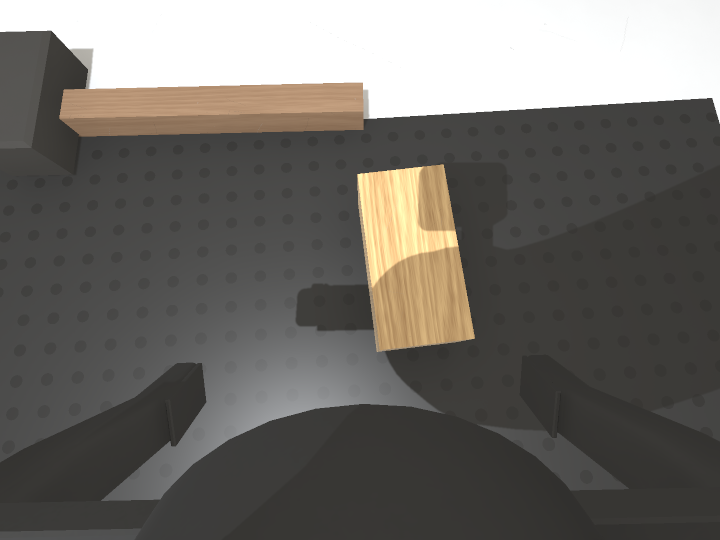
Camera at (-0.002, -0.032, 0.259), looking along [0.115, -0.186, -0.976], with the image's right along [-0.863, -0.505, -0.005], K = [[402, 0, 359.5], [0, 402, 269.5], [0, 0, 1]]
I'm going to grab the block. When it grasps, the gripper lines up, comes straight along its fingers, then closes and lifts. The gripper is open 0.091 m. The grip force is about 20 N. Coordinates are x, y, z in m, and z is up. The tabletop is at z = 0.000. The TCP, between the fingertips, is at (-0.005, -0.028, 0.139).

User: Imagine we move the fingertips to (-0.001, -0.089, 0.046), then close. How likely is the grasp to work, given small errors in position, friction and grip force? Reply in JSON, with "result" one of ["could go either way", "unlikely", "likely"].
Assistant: {"result": "could go either way"}
